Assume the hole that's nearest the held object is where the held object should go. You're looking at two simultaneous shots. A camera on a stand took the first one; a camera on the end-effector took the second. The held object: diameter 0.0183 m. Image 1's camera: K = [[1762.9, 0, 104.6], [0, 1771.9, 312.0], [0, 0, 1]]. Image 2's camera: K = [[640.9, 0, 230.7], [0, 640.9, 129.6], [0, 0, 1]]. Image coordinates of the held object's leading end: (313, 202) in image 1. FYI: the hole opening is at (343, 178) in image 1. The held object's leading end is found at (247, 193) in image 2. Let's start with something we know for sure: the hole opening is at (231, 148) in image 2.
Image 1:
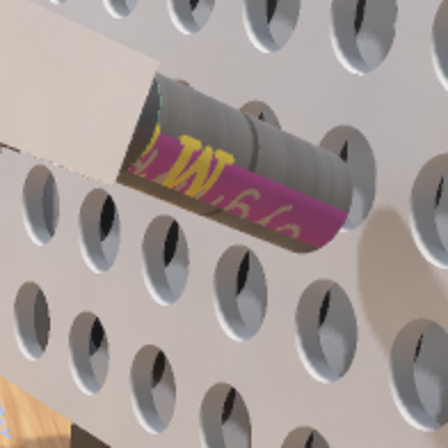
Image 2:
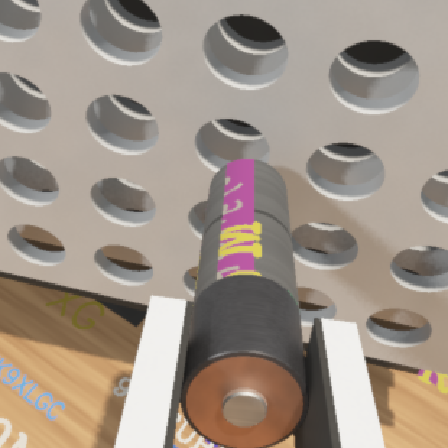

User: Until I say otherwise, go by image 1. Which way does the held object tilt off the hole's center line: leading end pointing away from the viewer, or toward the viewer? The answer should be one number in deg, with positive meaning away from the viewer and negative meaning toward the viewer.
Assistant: 11
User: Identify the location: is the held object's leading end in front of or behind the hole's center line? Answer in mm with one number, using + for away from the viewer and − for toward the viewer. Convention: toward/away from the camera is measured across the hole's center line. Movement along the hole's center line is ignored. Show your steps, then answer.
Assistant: Image 1: leading end at (313, 202), hole at (343, 178)
Image 2: leading end at (247, 193), hole at (231, 148)
Let g be the gap along the axis, d the offset away from image 1's camera, and s the offset downward in image 1
s ≈ 4.2 mm
In image 1 it looks 5.2 mm out along the axis: 0.79 g + 0.61 d - 0.01 s = 5.2
In image 2 it looks 6.6 mm across the axis (right is positive): -0.95 d + 0.32 s = 6.6
Solving: g = 10.9 mm, d = -5.5 mm
Final answer: -5.5
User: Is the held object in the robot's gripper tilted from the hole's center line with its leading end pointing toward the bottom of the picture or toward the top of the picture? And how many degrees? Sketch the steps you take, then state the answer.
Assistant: Leading end at (313, 202)
30 mm back along its center line: (192, 151)
If it were straight, that would be at (165, 206)
The difference has a component of 53.9 px toward the top of the picture
At about 6.18 px/mm, that's 53.9 / 6.18 = 8.7 mm
Its rear end leans asin(8.7 / 30) = 17° that way, so its leading end points toward the bottom of the picture
Final answer: Down, 17°
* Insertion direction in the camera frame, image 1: [0.87, -0.05, 0.50]
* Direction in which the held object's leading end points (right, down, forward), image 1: [0.73, 0.24, 0.65]
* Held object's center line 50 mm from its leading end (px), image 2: (245, 333)
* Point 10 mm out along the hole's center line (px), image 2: (223, 176)
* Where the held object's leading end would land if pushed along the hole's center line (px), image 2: (255, 162)
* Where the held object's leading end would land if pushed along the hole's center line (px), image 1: (363, 201)
